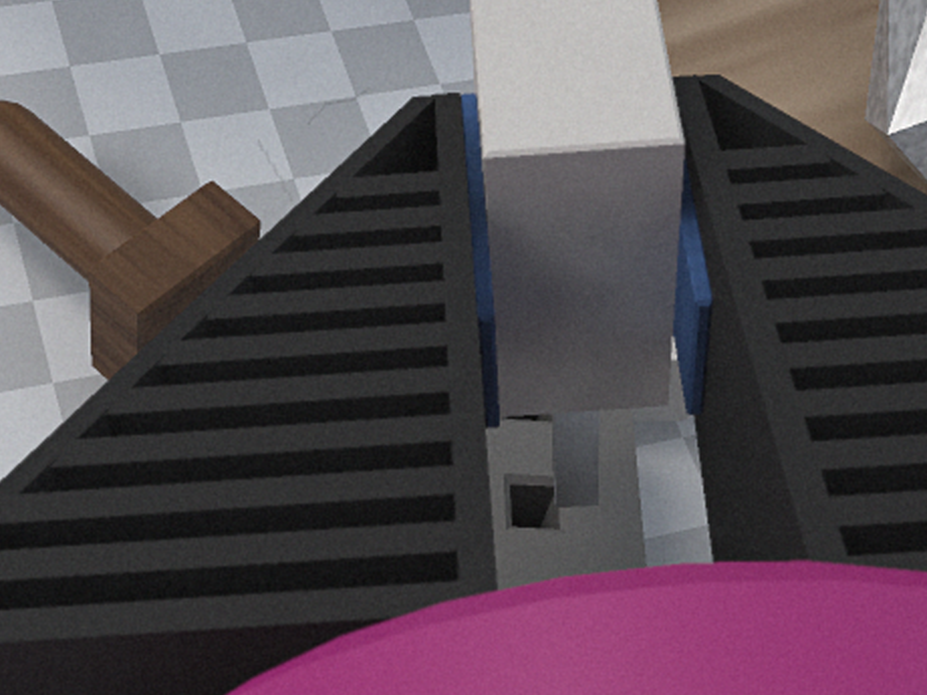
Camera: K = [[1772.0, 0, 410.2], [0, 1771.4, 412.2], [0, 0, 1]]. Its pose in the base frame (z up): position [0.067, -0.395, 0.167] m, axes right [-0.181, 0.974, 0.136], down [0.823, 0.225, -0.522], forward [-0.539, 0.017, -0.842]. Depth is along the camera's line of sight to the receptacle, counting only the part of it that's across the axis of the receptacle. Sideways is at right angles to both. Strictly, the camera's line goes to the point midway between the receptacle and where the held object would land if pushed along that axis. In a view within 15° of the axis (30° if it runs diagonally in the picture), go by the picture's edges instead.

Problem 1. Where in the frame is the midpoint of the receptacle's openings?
[533, 448]

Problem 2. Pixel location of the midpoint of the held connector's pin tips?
[569, 436]

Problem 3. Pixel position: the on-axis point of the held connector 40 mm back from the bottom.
[567, 83]

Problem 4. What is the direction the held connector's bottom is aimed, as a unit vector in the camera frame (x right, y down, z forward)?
[0.07, 0.64, 0.76]

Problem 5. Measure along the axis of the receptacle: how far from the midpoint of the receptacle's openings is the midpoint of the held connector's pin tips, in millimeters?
13.4 mm

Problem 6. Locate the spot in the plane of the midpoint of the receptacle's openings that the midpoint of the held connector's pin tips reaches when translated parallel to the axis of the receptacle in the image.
[539, 508]

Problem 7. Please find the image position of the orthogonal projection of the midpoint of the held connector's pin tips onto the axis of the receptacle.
[561, 374]

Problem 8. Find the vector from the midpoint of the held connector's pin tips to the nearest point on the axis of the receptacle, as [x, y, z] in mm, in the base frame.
[-6.4, -1.6, 0.0]

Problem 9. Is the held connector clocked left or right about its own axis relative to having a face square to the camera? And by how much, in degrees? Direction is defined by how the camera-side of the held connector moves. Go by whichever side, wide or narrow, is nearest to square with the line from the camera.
right, 5°

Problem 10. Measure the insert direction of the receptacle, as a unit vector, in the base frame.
[0.00, 0.00, -1.00]

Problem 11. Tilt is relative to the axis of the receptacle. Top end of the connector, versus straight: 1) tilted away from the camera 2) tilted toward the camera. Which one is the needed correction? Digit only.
2

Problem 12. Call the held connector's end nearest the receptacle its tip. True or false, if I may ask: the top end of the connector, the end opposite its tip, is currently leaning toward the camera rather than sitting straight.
False

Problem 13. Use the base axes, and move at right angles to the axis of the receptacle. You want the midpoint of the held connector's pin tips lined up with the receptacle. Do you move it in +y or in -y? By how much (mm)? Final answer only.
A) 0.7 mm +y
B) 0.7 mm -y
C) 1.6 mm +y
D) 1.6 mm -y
D

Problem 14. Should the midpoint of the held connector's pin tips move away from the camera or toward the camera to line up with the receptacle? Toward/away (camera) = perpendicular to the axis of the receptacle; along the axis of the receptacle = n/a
away

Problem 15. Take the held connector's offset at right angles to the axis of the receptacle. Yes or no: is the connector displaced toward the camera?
Yes

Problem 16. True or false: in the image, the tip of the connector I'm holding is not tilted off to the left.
True

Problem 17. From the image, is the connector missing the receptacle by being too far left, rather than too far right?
No

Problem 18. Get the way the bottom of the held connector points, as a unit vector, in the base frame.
[0.10, 0.23, -0.97]
